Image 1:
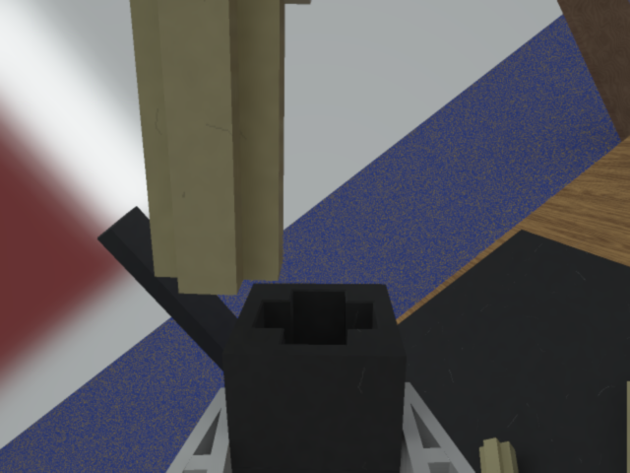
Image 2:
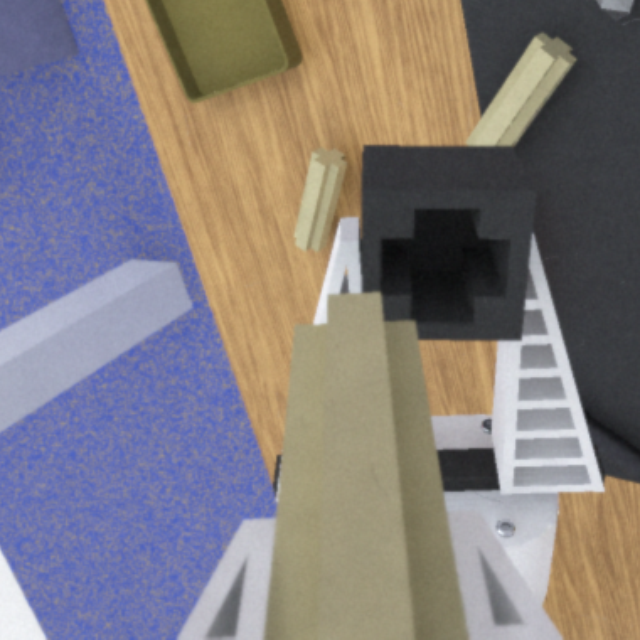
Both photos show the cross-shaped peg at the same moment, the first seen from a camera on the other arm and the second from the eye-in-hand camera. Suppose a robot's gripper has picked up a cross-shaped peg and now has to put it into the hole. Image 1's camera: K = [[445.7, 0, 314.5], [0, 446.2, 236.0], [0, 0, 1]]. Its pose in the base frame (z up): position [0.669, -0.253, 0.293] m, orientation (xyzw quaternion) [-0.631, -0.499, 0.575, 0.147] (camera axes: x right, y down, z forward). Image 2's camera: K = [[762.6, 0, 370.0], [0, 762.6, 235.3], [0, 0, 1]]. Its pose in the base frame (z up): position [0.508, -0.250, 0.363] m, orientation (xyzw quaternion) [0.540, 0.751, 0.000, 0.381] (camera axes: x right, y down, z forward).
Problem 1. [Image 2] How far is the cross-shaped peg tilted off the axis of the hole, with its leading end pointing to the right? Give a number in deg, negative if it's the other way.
-2

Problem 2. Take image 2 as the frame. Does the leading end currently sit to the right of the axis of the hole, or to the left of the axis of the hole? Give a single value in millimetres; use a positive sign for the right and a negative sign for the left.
-17.6

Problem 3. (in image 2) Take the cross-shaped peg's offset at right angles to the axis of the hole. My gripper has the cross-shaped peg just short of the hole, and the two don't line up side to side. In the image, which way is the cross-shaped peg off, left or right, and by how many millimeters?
Left, 17.6 mm

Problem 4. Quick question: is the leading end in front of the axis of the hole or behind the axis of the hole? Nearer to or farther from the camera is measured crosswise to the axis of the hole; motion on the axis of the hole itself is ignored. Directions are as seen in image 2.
behind

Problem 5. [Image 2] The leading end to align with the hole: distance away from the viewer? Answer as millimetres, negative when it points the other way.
-7.4

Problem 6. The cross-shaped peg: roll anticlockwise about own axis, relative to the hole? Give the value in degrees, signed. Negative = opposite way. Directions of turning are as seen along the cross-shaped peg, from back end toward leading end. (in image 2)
1

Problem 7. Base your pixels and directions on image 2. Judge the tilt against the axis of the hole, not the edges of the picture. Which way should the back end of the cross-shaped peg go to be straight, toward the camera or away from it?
Toward the camera, by 2°.
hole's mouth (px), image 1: [316, 313]
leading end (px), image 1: [222, 268]
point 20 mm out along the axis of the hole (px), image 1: [316, 220]
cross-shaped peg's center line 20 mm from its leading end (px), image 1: [218, 159]
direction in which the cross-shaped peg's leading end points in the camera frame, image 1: [-0.03, 0.95, 0.32]
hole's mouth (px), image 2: [444, 268]
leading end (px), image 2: [355, 344]
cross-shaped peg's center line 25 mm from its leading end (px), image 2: [358, 437]
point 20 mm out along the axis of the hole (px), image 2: [455, 321]
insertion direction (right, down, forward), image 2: [0.00, -0.41, 0.91]
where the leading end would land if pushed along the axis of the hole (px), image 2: [356, 308]
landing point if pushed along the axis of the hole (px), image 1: [226, 333]

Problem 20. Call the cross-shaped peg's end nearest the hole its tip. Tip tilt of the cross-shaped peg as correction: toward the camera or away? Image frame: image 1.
As correction, the tip should be tilted 2° toward the camera.

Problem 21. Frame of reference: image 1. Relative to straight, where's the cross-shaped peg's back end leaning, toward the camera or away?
It's leaning toward the camera.

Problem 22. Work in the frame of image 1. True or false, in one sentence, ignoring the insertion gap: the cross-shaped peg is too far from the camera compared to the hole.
False, it is not too far from the camera.

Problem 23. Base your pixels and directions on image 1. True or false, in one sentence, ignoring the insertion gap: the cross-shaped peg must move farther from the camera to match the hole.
True, it must move farther from the camera.
